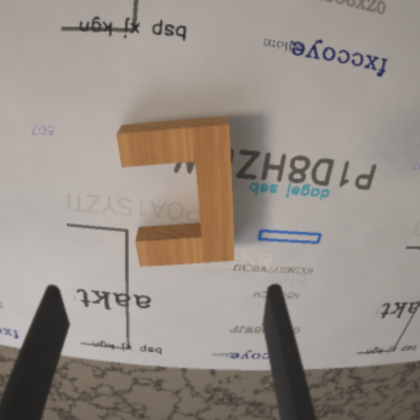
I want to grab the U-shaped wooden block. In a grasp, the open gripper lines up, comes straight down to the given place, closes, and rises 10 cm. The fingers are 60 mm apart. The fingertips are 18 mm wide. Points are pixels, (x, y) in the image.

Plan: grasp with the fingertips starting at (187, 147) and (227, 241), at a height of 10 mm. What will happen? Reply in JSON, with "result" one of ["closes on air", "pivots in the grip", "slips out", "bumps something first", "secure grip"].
{"result": "bumps something first"}
